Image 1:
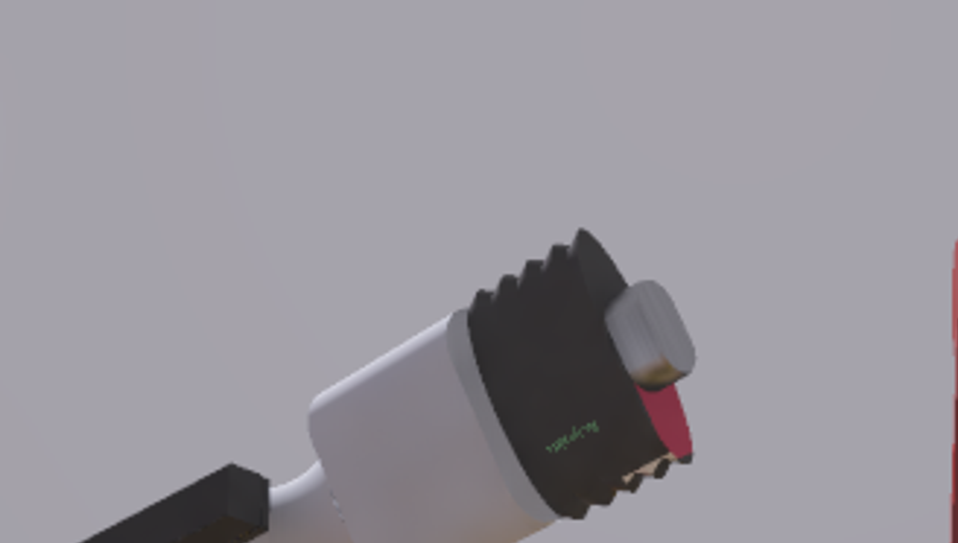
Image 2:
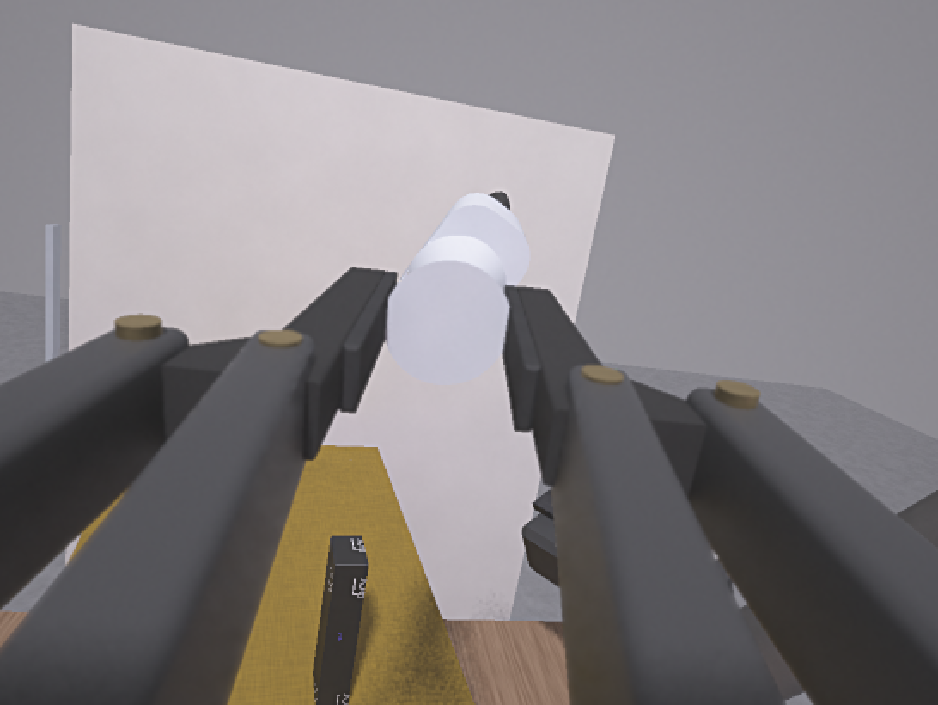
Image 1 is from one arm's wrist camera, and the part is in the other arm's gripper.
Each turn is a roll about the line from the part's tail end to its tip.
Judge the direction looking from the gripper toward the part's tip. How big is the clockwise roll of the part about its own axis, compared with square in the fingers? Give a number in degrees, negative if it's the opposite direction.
30.5
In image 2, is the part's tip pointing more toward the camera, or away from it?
away
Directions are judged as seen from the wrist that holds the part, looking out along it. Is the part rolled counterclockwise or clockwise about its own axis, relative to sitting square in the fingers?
clockwise
